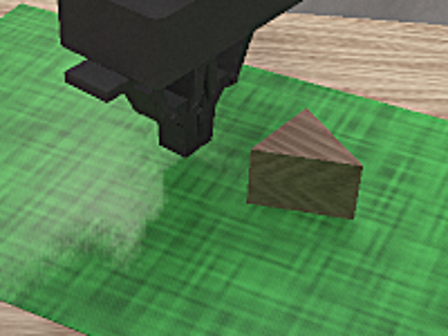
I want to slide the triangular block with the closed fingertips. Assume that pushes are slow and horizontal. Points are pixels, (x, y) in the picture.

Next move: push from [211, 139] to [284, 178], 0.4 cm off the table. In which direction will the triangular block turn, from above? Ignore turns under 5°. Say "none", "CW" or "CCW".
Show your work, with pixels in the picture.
In the picture, it goes mostly right.
The center of mass is at [303, 167]. Projected to the push's height, it's at [301, 186].
The push's line passes through the center of mass.
Pushing right, through the center of mass, slides it with almost no turn.
Answer: none
